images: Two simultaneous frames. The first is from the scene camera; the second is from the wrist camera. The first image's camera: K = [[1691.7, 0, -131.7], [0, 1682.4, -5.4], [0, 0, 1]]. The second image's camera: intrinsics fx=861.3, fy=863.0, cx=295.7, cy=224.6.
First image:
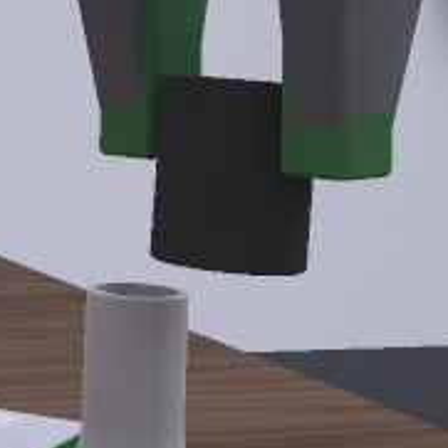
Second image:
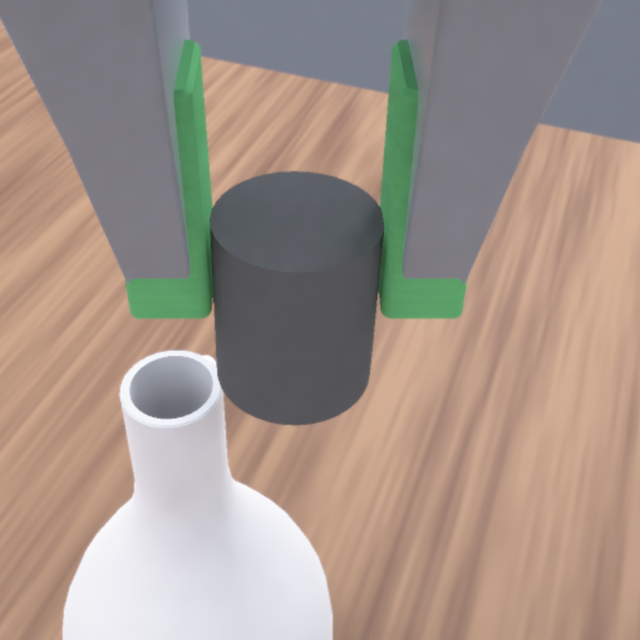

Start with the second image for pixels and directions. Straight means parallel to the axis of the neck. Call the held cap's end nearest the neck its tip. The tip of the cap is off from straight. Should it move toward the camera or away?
away
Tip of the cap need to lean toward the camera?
No
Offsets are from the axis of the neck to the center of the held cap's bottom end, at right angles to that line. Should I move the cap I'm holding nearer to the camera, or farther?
I should move it farther.
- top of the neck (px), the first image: [137, 290]
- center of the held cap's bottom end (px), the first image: [227, 263]
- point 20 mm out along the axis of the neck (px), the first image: [144, 125]
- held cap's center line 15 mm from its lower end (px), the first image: [236, 132]
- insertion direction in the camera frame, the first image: [-0.04, 1.00, 0.00]
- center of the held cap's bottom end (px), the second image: [293, 368]
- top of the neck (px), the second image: [171, 386]
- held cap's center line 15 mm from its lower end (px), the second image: [296, 264]
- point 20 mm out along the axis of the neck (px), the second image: [155, 257]
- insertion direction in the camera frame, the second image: [-0.01, 0.79, 0.61]
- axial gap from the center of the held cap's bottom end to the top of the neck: 5.4 mm
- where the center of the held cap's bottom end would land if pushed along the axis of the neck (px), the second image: [293, 399]
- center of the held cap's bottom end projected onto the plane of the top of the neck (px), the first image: [225, 311]
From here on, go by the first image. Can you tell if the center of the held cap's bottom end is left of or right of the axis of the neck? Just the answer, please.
right
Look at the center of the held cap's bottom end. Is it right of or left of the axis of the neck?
right
